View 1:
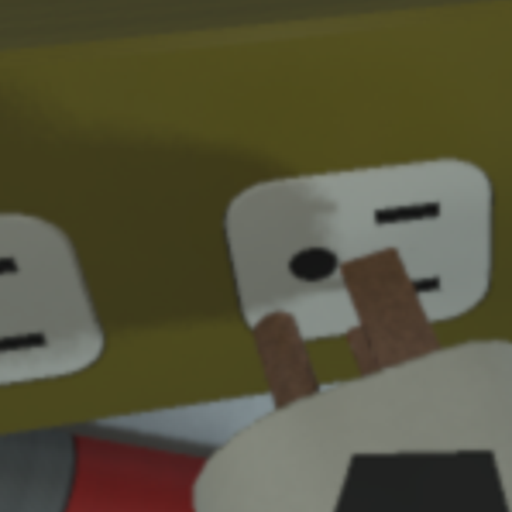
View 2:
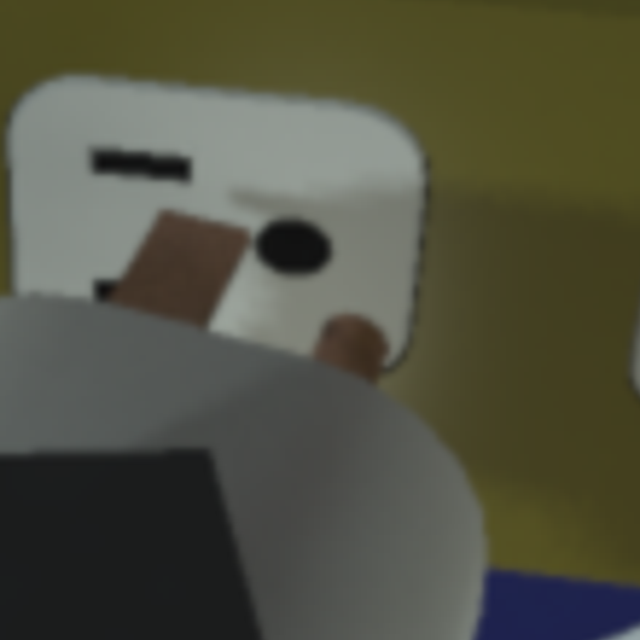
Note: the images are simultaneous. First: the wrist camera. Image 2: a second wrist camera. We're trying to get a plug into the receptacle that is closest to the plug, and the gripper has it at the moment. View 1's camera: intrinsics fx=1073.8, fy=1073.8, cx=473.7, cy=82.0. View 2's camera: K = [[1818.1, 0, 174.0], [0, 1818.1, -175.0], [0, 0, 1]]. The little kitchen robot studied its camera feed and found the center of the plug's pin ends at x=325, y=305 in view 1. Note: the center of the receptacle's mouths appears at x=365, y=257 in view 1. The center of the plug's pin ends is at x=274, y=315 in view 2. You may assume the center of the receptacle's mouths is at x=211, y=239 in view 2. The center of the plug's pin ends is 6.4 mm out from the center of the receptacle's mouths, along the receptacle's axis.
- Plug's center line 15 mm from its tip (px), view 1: x=368, y=422
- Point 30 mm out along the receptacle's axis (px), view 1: x=399, y=495
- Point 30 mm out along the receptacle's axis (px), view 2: x=152, y=602
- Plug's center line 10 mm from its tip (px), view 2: x=229, y=413
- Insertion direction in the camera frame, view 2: [0.13, -0.51, 0.85]
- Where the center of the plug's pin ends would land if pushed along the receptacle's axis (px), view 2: x=281, y=249
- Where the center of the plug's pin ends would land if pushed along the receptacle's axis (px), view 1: x=320, y=261
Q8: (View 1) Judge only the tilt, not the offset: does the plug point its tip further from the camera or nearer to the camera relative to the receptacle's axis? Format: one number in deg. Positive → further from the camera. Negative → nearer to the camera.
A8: -6
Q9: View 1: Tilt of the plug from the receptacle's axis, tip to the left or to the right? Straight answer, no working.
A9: Left
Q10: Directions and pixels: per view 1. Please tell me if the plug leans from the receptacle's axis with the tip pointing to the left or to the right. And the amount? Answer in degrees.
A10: Left, 12 deg
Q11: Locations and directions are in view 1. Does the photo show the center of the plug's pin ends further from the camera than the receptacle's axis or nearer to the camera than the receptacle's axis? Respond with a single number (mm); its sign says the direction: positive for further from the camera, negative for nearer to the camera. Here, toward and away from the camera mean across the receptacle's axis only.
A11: 0
